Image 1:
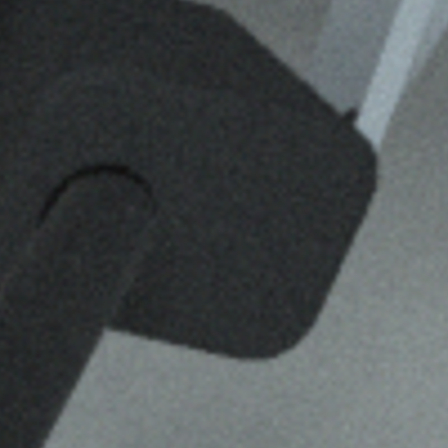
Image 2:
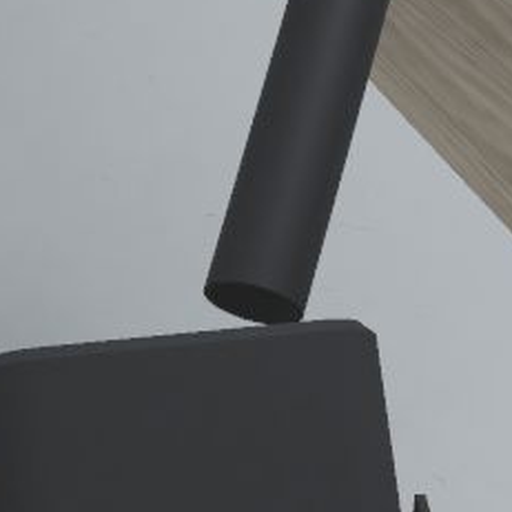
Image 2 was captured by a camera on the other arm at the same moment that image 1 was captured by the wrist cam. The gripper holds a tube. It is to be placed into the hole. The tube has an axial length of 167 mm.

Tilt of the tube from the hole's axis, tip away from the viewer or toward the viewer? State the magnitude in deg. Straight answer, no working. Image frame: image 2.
10° toward
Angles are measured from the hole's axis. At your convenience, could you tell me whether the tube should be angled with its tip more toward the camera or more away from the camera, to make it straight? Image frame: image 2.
Away
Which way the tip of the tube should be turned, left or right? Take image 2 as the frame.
It should be turned to the right.
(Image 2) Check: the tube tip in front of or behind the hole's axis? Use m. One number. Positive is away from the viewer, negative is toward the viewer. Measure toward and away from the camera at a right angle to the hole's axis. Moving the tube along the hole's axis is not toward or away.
-0.001
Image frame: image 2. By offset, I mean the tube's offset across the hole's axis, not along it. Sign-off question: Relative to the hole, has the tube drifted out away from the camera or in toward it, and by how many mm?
In toward the camera, 1 mm
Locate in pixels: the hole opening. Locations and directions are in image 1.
(97, 222)
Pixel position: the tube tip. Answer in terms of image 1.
(103, 225)
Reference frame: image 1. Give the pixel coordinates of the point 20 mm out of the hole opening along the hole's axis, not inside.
(155, 300)
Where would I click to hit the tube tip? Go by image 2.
(253, 304)
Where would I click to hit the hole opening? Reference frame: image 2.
(246, 352)
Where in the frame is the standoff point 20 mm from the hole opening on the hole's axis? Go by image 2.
(218, 138)
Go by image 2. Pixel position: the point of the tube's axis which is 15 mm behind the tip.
(294, 155)
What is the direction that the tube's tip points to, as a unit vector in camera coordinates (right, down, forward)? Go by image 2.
[-0.27, 0.95, -0.18]
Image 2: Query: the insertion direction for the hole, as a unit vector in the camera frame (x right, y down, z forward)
[0.13, 0.99, -0.05]
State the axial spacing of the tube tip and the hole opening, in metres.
0.004
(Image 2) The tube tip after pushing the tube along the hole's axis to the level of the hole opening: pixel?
(259, 349)
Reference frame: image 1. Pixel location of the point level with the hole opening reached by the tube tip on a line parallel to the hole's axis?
(91, 210)
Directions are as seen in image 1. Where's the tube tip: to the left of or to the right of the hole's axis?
Left
